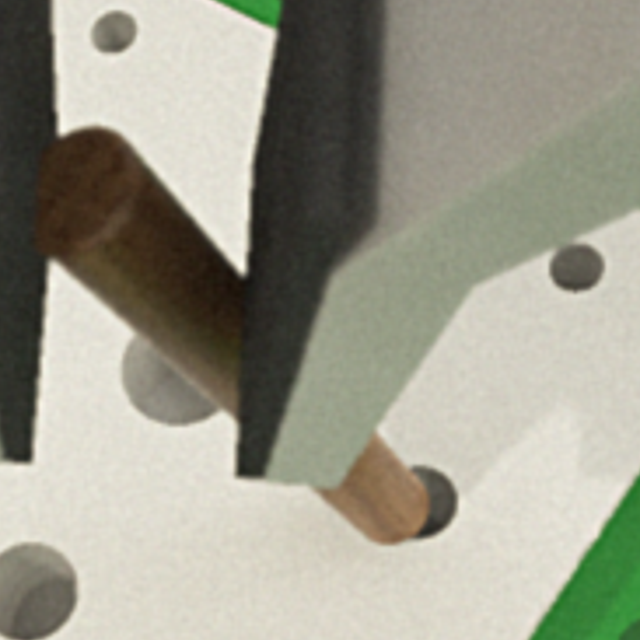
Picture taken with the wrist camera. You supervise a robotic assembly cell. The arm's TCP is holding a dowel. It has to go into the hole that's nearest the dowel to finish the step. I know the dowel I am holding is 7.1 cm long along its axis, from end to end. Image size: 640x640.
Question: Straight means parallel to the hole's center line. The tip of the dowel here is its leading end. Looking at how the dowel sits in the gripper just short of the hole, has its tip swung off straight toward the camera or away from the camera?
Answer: Its tip has swung 4° away from the camera.
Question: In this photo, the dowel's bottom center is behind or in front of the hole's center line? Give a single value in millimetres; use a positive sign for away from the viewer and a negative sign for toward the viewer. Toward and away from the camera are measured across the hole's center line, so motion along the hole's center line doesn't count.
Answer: -1.6
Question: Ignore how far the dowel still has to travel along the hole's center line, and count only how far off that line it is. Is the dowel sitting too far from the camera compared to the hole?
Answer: No
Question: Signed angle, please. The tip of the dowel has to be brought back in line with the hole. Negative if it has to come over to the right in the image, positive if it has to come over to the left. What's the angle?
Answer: 15°
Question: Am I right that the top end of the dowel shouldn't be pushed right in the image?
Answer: No
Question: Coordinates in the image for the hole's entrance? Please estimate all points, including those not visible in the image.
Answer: (418, 502)
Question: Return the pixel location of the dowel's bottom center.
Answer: (392, 509)
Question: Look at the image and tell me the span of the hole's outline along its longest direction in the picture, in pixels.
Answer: 80
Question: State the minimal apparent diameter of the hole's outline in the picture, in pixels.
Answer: 74
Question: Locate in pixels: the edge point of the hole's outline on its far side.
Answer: (422, 465)
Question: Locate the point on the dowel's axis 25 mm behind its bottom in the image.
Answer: (319, 436)
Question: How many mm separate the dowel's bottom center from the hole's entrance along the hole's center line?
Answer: 1.8 mm
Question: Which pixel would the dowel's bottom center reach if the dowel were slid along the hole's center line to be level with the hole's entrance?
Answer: (391, 515)
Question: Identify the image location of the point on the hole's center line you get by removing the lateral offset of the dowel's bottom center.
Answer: (419, 497)
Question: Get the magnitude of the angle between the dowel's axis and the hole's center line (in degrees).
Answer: 16
